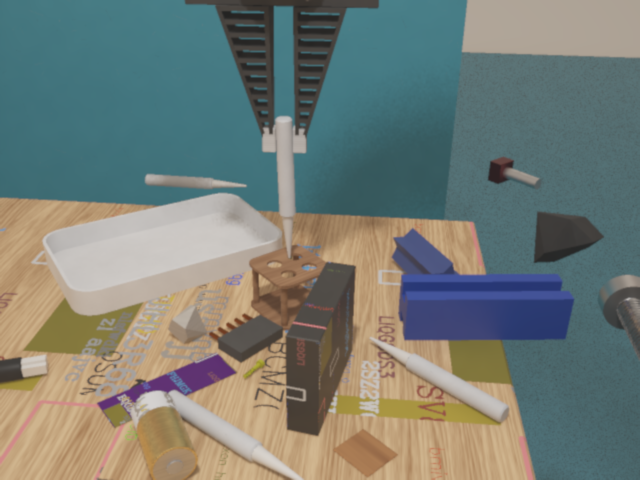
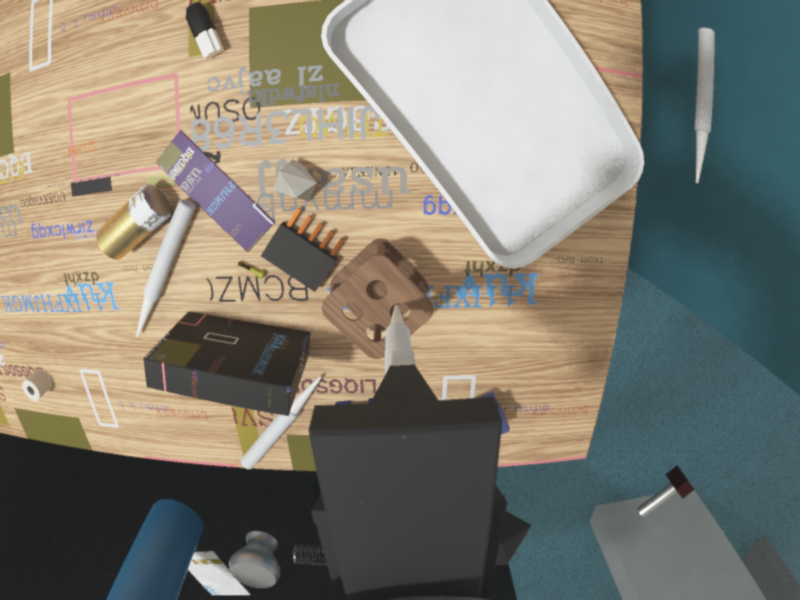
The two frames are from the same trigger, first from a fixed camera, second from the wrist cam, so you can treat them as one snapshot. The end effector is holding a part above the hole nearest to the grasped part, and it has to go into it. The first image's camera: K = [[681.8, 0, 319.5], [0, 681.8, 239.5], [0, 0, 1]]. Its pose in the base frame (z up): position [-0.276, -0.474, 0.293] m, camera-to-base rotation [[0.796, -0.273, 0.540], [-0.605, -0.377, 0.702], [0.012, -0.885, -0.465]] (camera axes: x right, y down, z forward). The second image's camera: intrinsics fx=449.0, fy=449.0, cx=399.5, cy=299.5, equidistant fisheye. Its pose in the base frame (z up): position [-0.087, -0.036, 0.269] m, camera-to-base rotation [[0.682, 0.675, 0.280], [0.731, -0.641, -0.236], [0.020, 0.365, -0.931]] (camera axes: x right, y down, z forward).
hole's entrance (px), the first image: (294, 256)
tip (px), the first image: (289, 257)
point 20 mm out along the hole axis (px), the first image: (294, 233)
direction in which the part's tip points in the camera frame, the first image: [0.02, 0.89, 0.46]
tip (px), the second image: (396, 306)
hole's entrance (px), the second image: (399, 312)
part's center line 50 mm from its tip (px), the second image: (398, 345)
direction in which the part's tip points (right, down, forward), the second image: [-0.02, -0.34, 0.94]
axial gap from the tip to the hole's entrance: 0.2 mm
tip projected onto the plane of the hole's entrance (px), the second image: (396, 306)
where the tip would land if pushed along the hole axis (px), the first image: (289, 257)

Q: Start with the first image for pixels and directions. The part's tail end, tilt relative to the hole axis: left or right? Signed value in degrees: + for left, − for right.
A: +2

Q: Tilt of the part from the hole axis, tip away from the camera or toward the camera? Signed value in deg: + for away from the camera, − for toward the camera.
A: 0

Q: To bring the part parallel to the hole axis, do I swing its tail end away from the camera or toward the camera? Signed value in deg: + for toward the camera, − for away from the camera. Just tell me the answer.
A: 0

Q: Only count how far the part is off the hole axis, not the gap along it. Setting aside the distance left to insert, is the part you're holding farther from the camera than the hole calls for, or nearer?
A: Nearer

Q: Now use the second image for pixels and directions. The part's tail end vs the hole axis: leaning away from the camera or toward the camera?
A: toward

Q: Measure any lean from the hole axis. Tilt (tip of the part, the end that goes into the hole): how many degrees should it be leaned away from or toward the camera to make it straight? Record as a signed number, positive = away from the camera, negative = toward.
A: -2°

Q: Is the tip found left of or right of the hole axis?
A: left

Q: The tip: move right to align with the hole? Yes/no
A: yes
